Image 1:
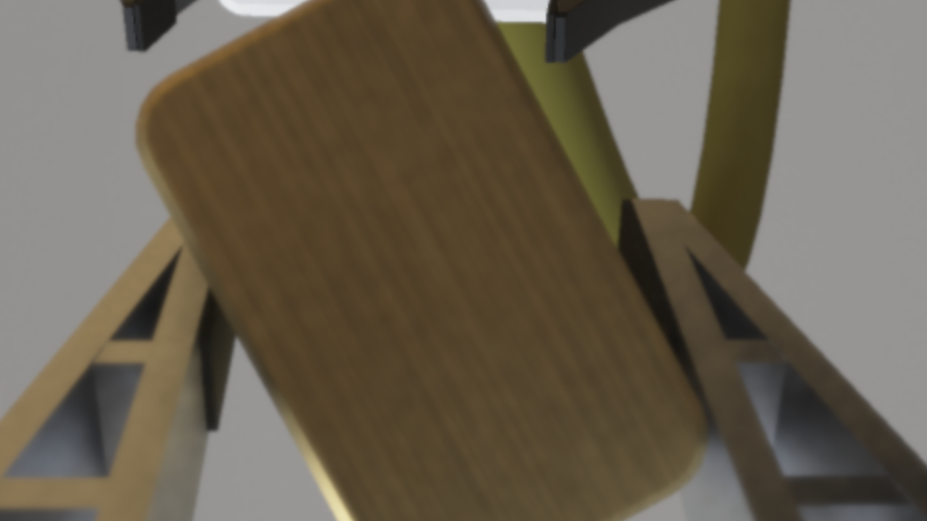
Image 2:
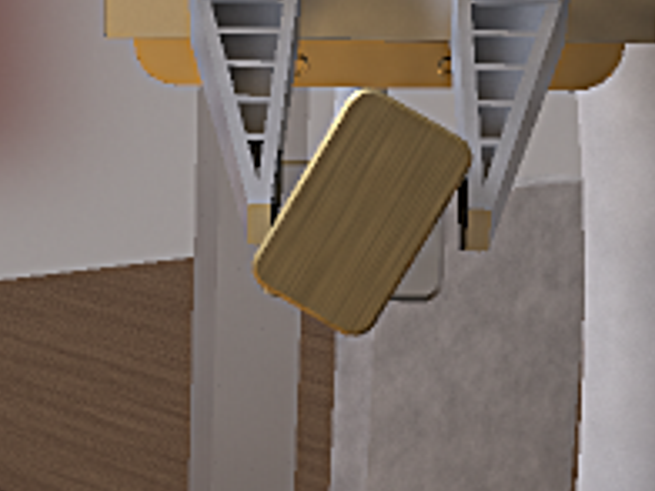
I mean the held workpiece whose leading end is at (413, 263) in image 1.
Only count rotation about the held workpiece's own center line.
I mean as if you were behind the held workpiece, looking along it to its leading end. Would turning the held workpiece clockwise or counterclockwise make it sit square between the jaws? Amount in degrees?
clockwise, 29 degrees

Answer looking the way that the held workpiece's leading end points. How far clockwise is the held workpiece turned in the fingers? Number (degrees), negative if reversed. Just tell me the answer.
-29

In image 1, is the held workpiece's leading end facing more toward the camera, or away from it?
away

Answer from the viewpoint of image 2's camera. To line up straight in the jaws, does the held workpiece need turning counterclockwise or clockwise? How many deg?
counterclockwise, 29 degrees
